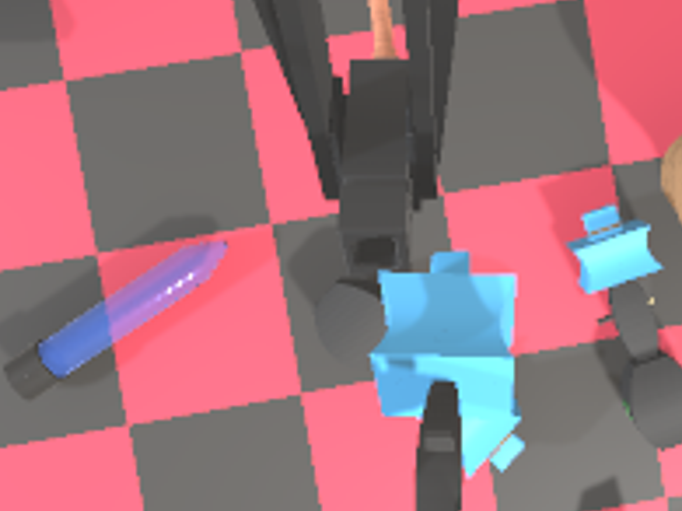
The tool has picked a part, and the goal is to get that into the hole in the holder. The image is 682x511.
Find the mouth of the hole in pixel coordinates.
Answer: x=375, y=254

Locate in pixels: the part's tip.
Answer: x=451, y=265

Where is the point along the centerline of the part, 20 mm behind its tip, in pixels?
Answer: x=444, y=391

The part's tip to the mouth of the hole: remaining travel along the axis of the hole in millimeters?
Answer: 4.6 mm

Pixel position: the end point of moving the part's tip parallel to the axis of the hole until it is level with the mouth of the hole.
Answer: x=451, y=238

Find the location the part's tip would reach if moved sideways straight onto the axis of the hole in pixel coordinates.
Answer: x=374, y=280

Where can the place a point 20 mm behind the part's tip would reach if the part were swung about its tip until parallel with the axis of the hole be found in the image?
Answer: x=451, y=392

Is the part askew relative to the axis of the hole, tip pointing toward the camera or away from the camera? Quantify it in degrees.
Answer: 1° away

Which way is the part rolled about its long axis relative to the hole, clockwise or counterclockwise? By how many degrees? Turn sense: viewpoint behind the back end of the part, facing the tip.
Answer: 0°

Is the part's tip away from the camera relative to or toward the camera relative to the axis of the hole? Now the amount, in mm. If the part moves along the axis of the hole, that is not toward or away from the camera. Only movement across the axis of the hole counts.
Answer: 5.3 mm toward

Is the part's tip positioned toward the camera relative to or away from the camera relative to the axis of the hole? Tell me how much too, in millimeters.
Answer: 5.3 mm toward

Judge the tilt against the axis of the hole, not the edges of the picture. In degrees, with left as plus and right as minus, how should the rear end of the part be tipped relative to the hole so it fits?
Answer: -3°

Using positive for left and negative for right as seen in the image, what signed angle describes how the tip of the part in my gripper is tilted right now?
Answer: -3°
